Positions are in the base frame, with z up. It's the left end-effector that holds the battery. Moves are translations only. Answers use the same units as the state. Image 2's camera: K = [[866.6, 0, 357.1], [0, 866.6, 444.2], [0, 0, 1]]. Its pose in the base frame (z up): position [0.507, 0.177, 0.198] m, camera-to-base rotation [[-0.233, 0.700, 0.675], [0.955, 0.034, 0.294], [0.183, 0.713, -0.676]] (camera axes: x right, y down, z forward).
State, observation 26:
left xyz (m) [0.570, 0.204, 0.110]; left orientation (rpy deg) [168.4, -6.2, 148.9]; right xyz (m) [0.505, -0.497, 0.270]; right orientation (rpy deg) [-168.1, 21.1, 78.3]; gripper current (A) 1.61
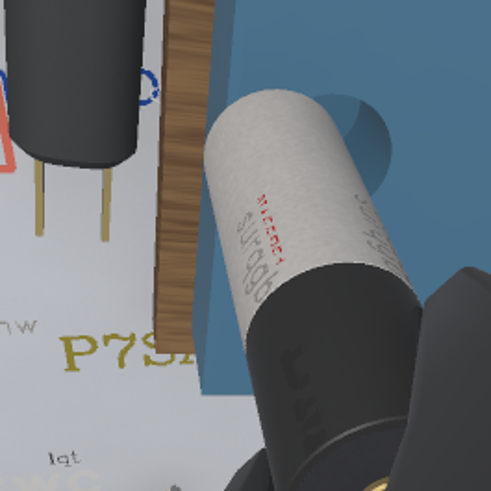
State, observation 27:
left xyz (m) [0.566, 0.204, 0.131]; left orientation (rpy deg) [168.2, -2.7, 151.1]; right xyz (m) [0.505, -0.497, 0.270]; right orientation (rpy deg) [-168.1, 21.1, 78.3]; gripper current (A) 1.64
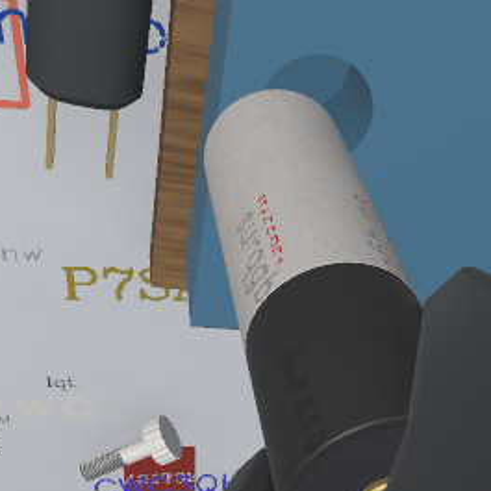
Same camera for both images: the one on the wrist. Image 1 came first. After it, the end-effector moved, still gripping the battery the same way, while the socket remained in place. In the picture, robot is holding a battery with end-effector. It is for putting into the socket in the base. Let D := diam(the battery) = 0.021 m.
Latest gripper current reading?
1.64 A
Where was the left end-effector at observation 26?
[0.570, 0.204, 0.110]
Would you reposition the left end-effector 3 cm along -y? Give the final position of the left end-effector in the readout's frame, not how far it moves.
[0.566, 0.174, 0.131]
